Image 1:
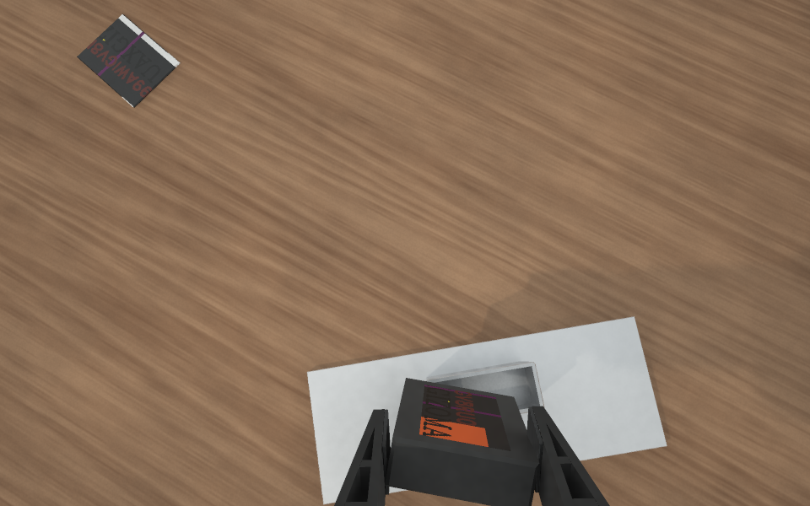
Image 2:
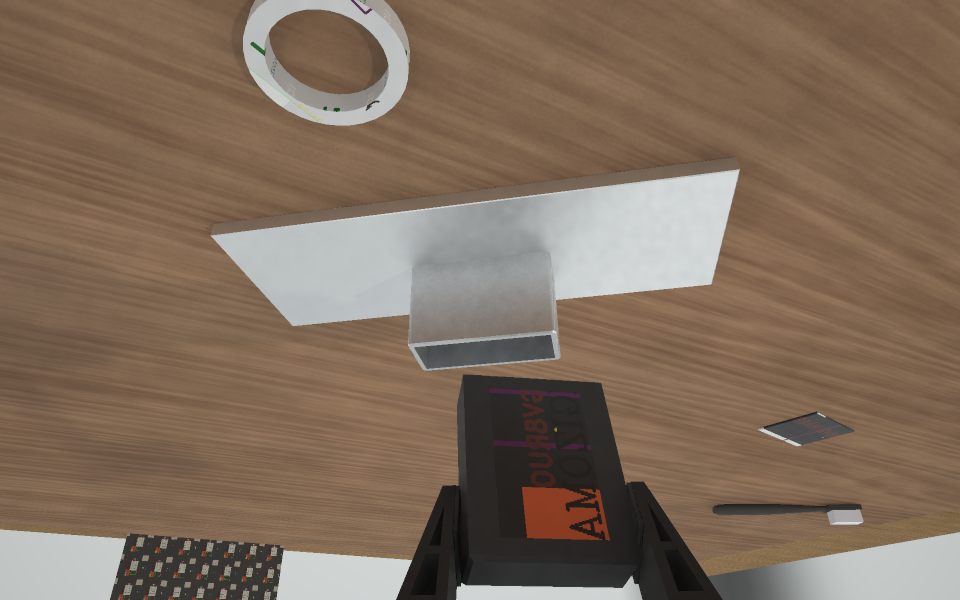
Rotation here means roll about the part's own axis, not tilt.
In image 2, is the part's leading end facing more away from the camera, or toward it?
away
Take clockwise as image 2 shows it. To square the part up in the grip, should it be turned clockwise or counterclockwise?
counterclockwise
